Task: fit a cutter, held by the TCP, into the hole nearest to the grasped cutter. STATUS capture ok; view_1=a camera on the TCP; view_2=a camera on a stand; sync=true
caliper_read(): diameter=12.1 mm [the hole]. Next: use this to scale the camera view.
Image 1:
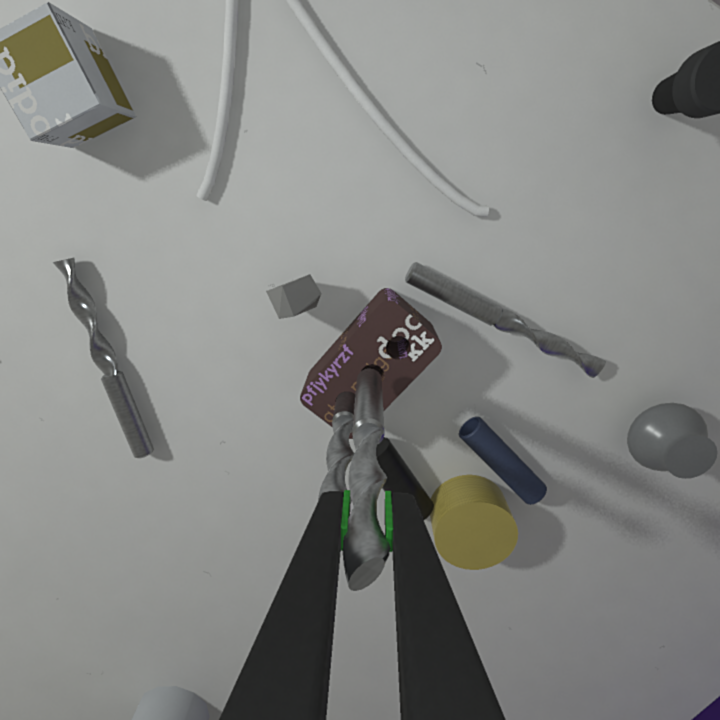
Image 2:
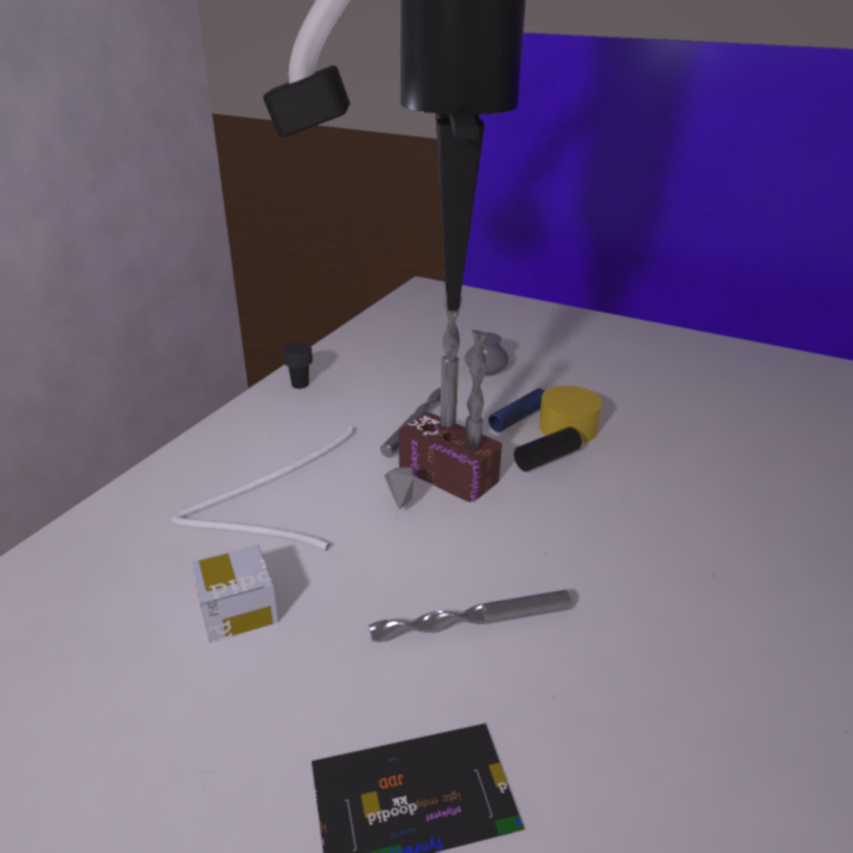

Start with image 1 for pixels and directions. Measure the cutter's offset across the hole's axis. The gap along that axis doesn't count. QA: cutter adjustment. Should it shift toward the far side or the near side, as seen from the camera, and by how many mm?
Far side, 3 mm
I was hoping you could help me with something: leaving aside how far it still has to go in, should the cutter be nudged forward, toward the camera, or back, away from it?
back
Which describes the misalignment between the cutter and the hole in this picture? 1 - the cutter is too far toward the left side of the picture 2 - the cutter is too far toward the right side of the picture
1
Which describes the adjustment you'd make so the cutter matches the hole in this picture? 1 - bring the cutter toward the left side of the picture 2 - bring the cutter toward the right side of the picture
2
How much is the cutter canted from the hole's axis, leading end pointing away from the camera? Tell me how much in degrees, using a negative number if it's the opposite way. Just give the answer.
0
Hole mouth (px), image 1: (372, 375)
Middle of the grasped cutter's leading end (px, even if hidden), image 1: (369, 379)
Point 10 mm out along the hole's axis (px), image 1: (372, 383)
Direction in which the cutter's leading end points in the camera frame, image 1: [0.03, -0.33, 0.94]
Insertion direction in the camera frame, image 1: [0.03, -0.33, 0.94]
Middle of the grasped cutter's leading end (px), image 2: (447, 424)
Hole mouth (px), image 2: (451, 436)
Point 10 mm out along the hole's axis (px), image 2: (451, 425)
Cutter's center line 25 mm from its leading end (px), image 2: (449, 393)
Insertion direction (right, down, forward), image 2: [-0.01, 0.85, 0.53]
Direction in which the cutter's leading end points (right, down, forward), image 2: [-0.01, 0.85, 0.53]
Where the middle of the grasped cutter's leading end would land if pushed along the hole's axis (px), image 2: (447, 437)
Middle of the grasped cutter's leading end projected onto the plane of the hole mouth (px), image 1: (369, 370)
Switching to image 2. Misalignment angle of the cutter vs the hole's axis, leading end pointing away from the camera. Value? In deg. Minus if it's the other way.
0
